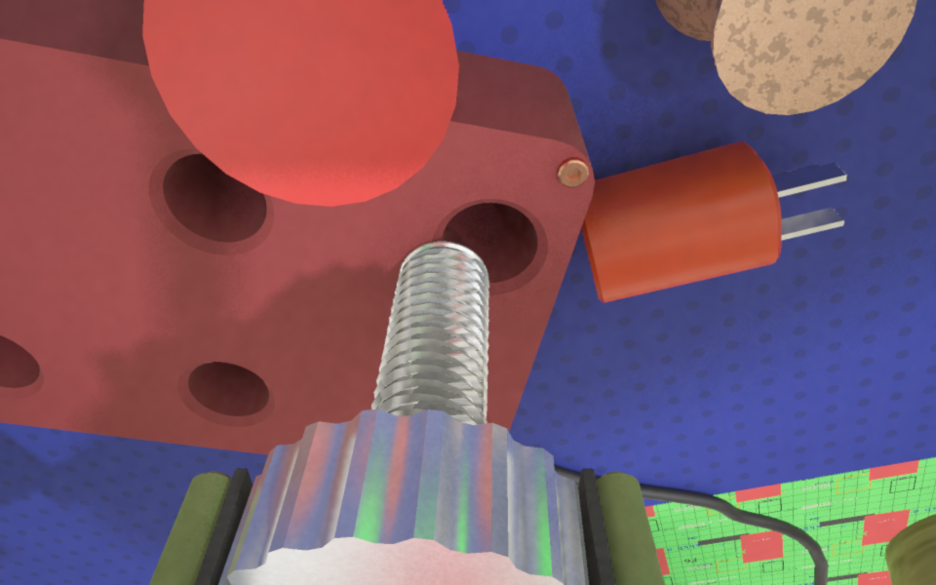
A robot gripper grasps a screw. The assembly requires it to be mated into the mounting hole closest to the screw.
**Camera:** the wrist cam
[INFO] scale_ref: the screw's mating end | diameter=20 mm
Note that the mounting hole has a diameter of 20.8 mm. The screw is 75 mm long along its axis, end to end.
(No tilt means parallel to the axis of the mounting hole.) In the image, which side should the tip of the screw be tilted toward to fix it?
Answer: Left
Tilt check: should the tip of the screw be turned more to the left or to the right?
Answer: left
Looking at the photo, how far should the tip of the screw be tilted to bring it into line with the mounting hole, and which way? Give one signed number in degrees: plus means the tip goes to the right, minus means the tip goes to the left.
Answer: -2°
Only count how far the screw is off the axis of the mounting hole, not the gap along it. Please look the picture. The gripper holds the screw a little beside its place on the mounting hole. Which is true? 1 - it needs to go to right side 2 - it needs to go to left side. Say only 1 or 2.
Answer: 1
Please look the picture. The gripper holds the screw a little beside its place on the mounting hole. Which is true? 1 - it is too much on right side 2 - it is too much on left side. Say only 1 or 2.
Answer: 2
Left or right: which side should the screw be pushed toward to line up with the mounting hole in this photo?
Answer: right
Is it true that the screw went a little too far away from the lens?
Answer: Yes
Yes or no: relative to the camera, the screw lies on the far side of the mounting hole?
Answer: Yes
